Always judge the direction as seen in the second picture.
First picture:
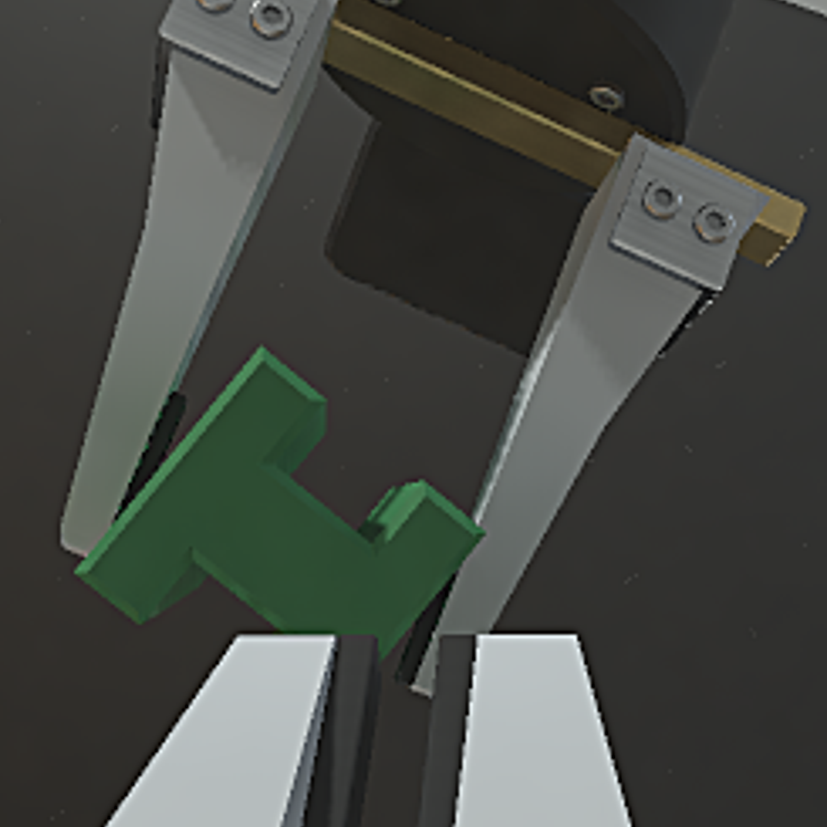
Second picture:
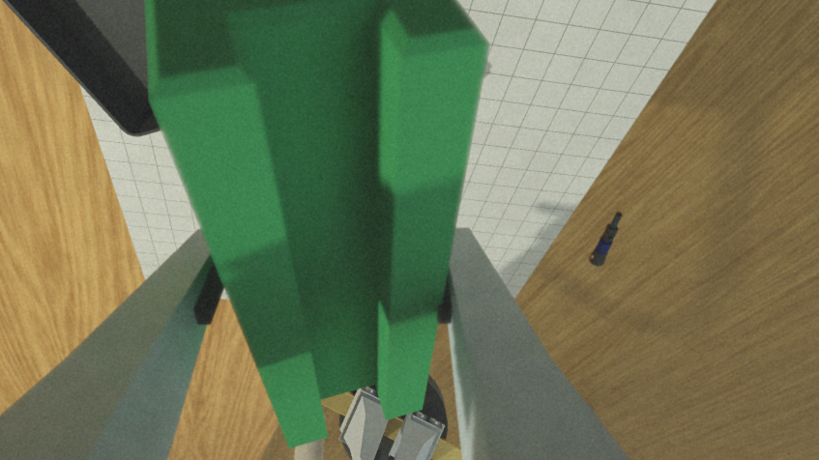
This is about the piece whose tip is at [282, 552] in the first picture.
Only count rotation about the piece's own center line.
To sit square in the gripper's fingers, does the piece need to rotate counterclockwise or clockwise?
clockwise
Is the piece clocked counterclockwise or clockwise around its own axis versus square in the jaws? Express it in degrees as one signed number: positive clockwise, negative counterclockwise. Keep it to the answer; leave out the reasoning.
-17
